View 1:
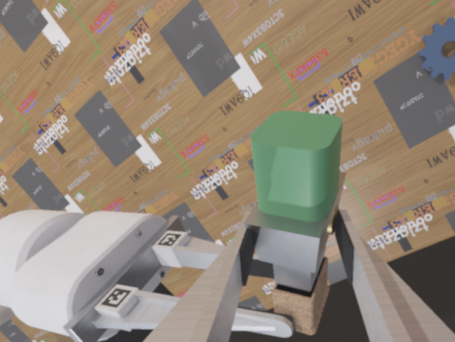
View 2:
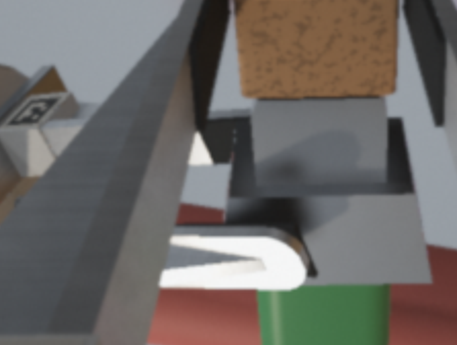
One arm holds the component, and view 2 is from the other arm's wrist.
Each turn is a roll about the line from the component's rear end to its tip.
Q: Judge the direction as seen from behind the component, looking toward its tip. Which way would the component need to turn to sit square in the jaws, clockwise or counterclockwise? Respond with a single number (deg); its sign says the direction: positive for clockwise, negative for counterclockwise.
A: -19
